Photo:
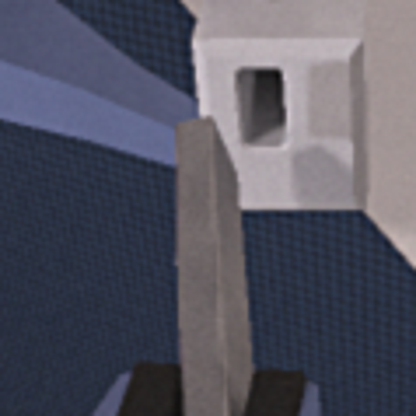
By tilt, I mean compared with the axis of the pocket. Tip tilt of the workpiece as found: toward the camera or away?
As found, the tip is tilted 8° toward the camera.

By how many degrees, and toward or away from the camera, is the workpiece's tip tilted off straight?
8 degrees, toward the camera.

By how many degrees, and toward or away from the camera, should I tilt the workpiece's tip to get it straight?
8 degrees, away from the camera.

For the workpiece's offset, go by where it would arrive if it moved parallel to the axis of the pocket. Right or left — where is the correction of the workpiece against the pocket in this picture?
Right

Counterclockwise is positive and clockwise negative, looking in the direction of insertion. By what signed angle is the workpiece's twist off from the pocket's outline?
+12°

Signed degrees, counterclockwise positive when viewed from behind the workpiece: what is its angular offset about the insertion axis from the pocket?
+12

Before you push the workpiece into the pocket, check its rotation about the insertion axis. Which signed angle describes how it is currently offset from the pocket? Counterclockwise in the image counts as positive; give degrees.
+12°

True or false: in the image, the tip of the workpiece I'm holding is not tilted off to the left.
False

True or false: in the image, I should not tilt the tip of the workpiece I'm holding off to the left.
True
